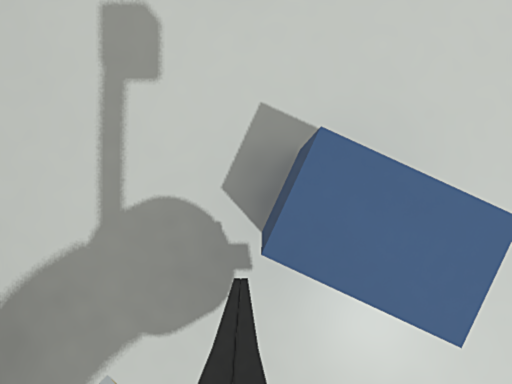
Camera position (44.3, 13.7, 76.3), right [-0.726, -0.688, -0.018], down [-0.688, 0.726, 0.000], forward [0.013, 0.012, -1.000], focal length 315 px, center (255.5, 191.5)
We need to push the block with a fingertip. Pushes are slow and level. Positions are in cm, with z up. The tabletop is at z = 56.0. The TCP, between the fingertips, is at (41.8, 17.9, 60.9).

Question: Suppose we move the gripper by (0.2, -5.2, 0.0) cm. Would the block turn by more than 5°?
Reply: Yes.
